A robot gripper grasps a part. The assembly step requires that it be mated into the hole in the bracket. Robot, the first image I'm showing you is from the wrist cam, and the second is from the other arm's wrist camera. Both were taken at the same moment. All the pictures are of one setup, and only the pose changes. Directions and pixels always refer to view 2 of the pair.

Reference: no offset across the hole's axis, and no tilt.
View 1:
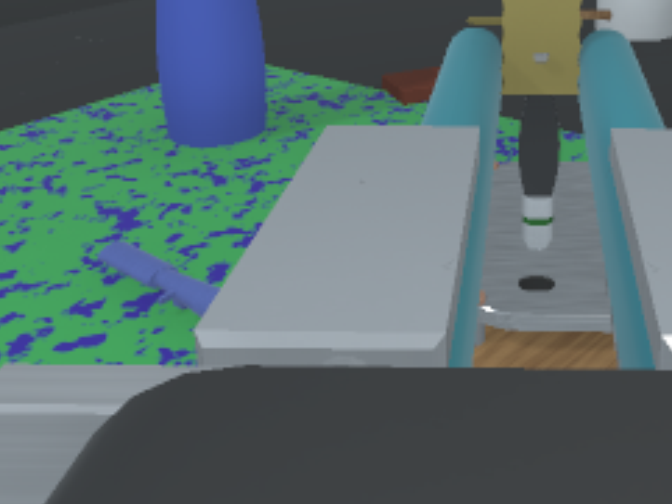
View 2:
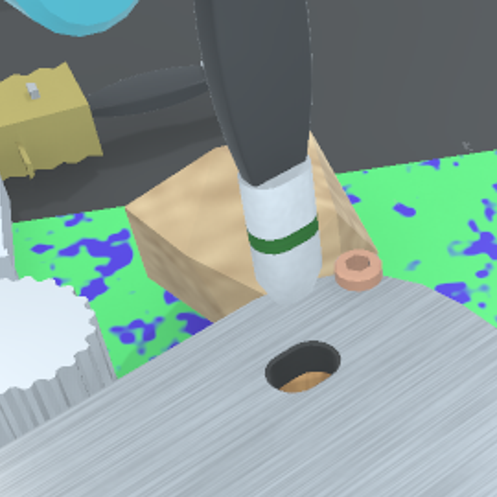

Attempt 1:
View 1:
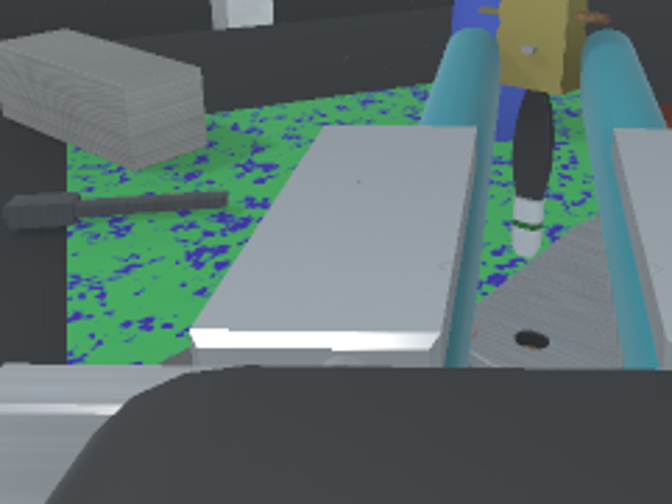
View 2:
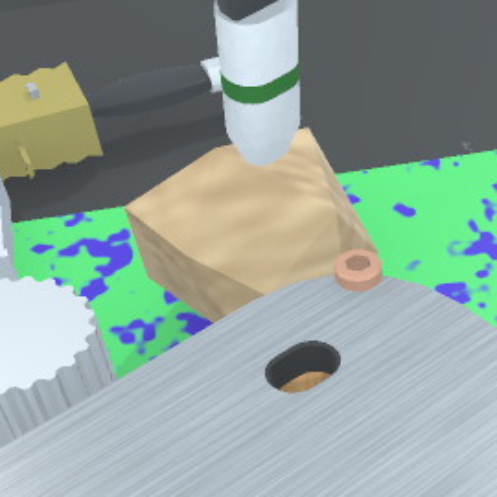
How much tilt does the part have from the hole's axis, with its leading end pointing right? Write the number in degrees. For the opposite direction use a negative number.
-4

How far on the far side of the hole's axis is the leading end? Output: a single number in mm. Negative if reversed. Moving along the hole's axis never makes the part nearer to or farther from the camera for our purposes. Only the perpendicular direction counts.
2

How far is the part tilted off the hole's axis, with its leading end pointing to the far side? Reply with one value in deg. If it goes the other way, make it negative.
5

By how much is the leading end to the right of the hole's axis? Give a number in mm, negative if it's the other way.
-1
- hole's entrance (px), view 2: [303, 366]
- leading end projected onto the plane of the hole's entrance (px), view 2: [295, 352]

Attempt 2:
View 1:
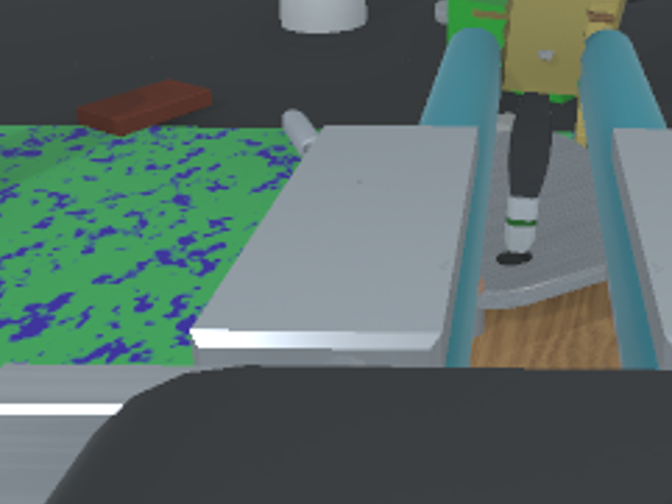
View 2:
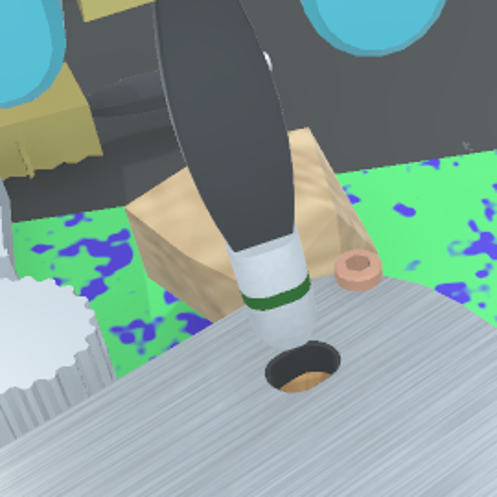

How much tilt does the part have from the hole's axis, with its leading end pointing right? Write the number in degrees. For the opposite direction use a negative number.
5

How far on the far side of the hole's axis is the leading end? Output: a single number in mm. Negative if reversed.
1

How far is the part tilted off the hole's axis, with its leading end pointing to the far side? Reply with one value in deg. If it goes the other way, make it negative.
4

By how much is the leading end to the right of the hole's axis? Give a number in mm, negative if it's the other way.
-1
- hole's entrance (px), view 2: [303, 366]
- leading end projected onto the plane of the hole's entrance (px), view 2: [293, 359]

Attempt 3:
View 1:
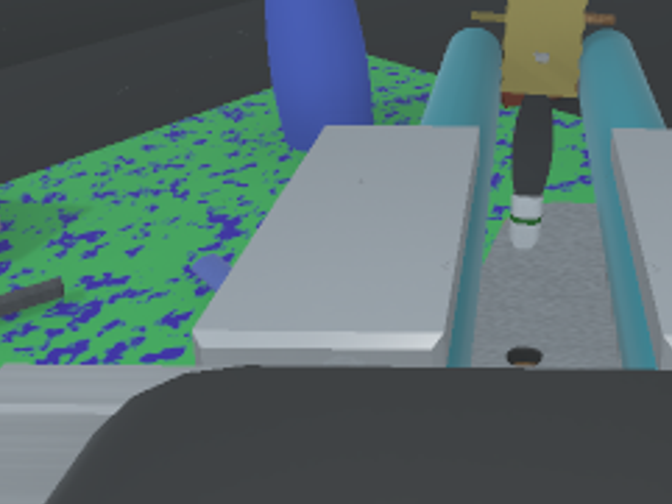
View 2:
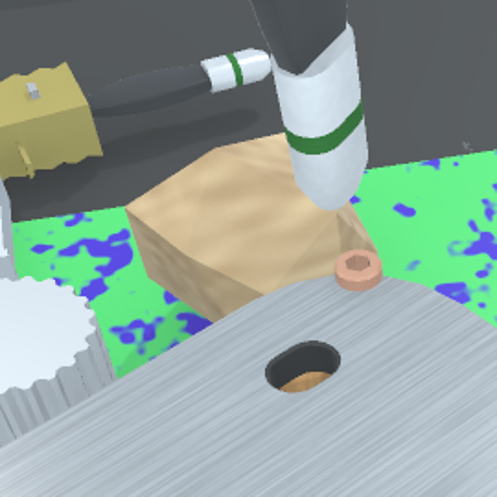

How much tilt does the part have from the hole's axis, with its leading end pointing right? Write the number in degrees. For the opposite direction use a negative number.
3

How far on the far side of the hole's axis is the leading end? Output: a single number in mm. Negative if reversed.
-6

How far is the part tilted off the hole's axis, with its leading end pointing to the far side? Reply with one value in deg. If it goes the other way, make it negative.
8

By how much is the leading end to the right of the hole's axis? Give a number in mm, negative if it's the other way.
5
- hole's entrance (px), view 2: [303, 366]
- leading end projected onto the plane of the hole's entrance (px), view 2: [355, 403]

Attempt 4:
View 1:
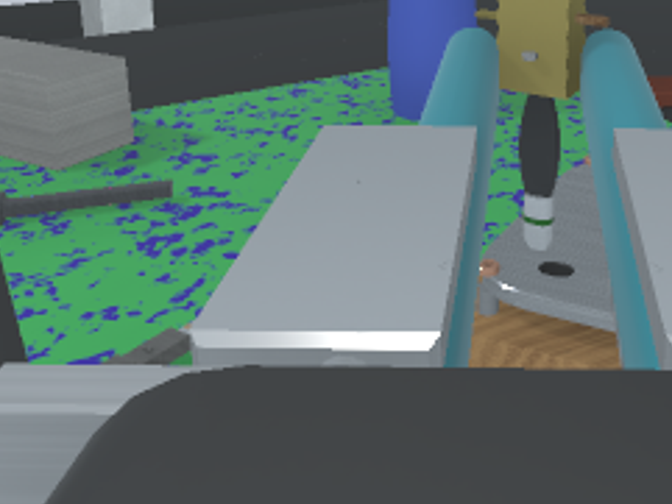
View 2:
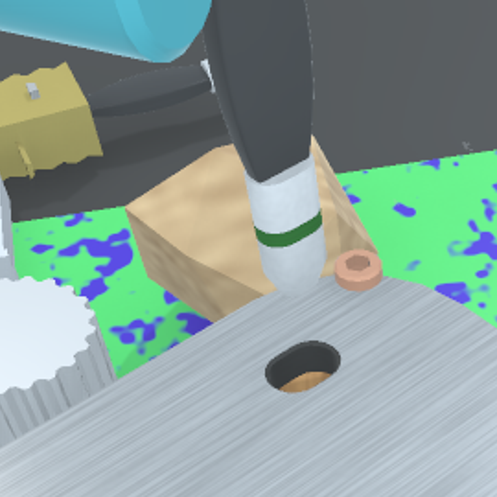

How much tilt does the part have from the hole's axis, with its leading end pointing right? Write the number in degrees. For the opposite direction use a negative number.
1

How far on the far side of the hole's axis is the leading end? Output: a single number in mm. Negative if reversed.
5

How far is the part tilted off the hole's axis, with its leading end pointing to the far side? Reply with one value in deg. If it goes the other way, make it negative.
-1

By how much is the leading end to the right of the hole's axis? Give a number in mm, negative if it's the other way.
1
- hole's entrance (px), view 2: [303, 366]
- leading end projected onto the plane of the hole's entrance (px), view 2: [305, 335]
